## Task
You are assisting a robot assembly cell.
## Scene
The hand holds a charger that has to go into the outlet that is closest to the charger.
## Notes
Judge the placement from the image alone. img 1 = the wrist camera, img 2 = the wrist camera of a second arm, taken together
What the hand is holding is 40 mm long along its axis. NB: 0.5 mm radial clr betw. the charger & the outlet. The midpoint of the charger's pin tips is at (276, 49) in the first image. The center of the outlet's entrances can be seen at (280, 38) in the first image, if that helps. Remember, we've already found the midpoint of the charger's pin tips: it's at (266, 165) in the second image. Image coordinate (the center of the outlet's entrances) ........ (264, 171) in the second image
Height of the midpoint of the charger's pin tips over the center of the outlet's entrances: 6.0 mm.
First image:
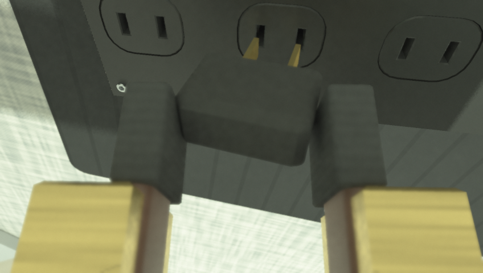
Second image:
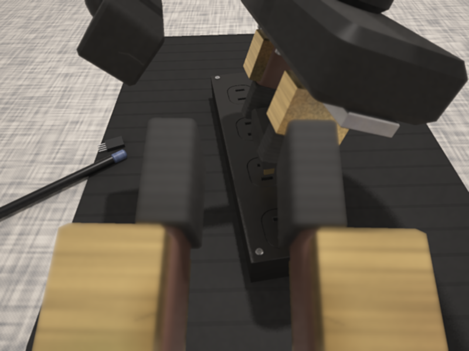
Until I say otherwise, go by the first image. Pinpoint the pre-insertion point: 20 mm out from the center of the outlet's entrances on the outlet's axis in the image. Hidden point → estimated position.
(276, 75)
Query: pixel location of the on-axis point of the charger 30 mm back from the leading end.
(248, 111)
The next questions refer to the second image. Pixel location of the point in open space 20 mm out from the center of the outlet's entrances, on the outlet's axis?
(266, 149)
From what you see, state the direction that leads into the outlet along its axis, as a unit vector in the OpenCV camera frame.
[0.02, 0.68, 0.74]
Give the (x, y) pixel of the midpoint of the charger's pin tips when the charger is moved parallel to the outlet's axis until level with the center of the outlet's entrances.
(265, 171)
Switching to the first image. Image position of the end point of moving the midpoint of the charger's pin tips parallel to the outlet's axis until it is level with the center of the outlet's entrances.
(277, 39)
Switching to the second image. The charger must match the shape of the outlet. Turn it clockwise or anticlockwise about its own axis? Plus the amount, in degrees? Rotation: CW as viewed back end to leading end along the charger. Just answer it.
Clockwise, 1°
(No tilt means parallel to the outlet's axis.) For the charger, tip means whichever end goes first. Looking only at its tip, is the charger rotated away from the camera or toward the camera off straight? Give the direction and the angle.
Away from the camera, 9°
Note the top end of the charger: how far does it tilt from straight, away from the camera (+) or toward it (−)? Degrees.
-9°
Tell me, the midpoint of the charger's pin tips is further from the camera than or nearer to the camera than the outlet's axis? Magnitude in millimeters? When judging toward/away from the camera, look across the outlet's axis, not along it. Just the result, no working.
Nearer, 0.5 mm
